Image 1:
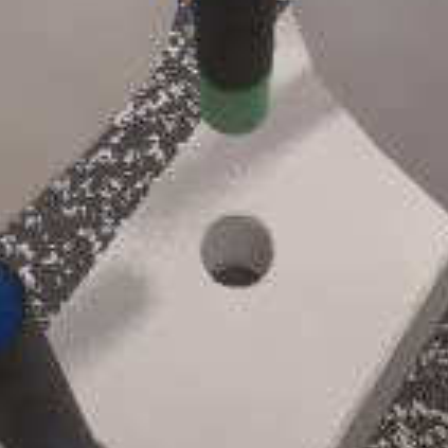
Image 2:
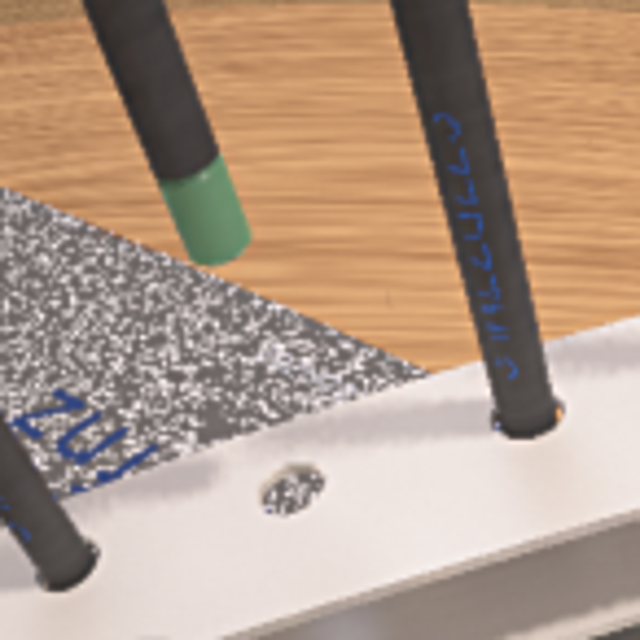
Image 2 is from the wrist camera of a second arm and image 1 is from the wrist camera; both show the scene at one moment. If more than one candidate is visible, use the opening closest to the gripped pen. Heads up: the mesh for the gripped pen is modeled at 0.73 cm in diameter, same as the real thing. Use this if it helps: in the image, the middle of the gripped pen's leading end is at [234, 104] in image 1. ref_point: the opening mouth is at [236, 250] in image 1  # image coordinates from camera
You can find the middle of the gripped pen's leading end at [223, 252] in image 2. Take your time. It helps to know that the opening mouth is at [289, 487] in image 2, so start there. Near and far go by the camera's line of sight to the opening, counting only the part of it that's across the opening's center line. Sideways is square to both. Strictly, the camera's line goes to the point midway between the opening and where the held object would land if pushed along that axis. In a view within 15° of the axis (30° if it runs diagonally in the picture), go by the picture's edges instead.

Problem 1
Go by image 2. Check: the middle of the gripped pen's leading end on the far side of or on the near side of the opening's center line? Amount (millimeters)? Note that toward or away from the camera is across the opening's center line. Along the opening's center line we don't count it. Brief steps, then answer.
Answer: Image 2: leading end at [223, 252], opening at [289, 487]
Image 1: leading end at [234, 104], opening at [236, 250]
Let g be the gap along the axis, d the offset away from image 2's camera, and s the offset to the right in image 2
s ≈ 3.8 mm
In image 2 it looks 26.4 mm out along the axis: 0.76 g + 0.65 d - 0.01 s = 26.4
In image 1 it looks -0.3 mm across the axis (right is positive): -0.91 d + 0.41 s = -0.3
Solving: g = 33.0 mm, d = 2.0 mm
Answer: far side, 2.0 mm
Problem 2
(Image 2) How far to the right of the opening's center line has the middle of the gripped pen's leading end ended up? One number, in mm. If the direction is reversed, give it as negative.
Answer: +3.8
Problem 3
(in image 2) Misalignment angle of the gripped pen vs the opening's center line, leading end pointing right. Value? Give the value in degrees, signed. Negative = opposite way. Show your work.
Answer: Leading end at [223, 252]
20 mm back along its center line: [159, 95]
If it were straight, that would be at [159, 95]
The difference has a component of 0.0 px right
At about 10.31 px/mm, that's 0.0 / 10.31 = 0.0 mm
Its tail end leans asin(0.0 / 20) = 0° that way
Answer: 0
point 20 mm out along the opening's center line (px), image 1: [237, 192]
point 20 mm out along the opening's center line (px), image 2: [234, 367]
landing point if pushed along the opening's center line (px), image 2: [313, 465]
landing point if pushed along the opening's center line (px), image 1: [234, 214]
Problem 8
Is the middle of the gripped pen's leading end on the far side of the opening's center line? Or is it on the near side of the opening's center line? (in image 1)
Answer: far side
